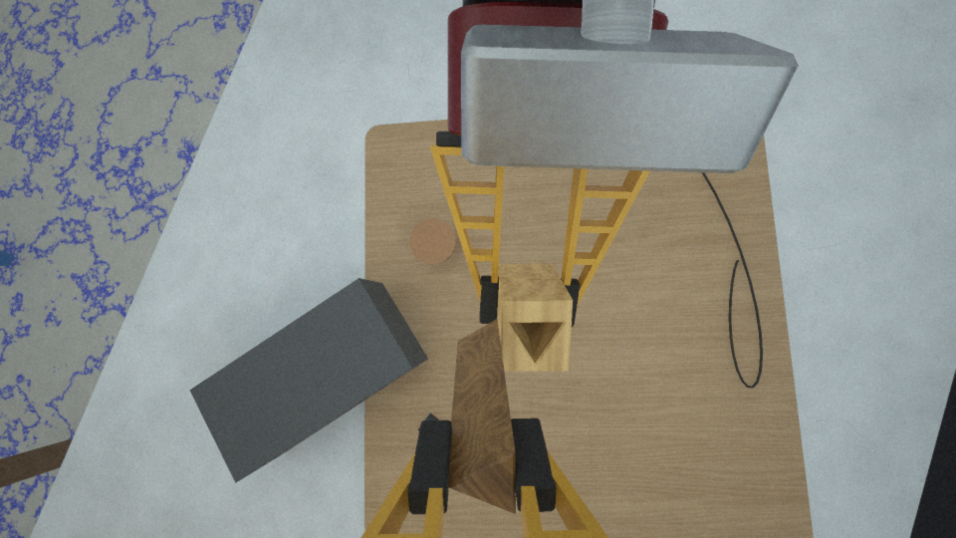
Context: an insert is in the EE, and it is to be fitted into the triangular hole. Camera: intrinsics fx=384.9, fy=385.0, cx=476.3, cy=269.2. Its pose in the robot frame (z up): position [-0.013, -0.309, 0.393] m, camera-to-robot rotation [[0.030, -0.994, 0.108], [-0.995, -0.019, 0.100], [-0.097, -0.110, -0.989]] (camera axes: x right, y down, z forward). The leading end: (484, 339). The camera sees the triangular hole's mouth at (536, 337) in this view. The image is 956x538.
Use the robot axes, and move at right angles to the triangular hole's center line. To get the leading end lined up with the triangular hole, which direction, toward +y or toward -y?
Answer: -y

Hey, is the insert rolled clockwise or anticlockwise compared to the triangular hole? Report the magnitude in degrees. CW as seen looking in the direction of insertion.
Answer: Anticlockwise, 31.0°

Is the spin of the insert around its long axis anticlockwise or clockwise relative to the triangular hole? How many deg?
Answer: Anticlockwise, 31.0°

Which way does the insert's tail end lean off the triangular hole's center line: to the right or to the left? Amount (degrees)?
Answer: Right, 1.6°

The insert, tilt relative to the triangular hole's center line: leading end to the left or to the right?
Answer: Left

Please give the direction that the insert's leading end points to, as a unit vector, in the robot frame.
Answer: [0.41, 0.11, -0.91]

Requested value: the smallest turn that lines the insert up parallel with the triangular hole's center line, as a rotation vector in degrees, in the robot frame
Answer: [-1, 0, -1]

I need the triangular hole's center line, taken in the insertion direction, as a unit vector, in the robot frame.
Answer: [0.41, 0.08, -0.91]
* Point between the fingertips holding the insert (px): (480, 429)
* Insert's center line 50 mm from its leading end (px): (488, 411)
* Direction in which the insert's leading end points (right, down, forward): [-0.01, -0.31, 0.95]

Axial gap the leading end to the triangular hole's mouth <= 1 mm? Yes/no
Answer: Yes
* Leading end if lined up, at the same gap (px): (536, 337)
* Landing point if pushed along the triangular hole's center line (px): (484, 339)
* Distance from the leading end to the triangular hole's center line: 23.5 mm
